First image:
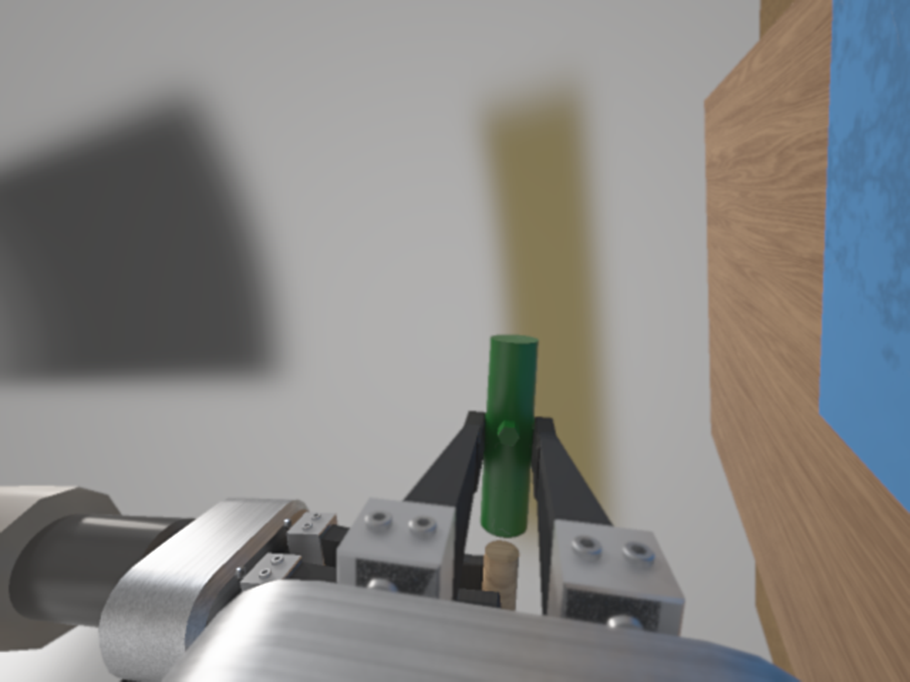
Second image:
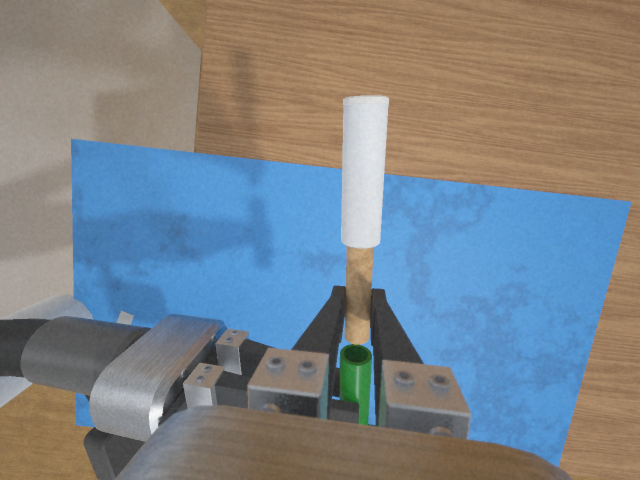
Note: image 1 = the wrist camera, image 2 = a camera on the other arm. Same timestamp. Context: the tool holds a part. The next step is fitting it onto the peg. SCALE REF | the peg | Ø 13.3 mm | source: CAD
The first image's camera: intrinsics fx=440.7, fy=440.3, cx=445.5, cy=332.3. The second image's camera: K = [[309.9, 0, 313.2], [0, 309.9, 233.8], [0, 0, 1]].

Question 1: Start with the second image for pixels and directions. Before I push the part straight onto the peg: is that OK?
Yes. It's lined up and straight, so guide it straight on.
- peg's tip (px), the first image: (502, 551)
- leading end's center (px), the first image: (503, 524)
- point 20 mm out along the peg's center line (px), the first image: (504, 503)
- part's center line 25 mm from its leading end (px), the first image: (507, 462)
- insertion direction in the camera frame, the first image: [-0.03, 0.98, 0.17]
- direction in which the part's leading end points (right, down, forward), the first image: [-0.03, 0.99, 0.17]
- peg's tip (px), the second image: (356, 336)
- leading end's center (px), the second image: (355, 354)
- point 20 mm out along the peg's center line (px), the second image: (355, 366)
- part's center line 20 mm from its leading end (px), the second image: (355, 382)
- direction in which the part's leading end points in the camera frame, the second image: [-0.02, -0.95, -0.31]
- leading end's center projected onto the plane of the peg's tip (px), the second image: (356, 336)
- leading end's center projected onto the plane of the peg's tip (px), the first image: (502, 551)
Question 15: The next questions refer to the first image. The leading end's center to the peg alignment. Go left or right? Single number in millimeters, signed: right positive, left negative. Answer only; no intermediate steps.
0.0
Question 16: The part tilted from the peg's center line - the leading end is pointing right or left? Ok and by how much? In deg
0.1 deg right
